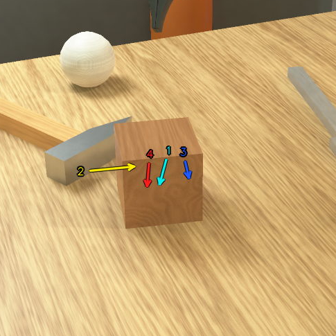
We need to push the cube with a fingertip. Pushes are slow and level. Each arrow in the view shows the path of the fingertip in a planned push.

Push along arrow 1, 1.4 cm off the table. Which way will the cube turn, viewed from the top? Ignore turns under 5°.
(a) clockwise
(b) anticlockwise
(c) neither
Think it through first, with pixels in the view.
The push goes from (166, 159) to (159, 184).
In the view, it goes mostly down.
The center of mass is at (157, 171). Projected to the push's height, it's at (158, 189).
The push's line passes through the center of mass.
Pushing down, through the center of mass, slides it with almost no turn.
Answer: c
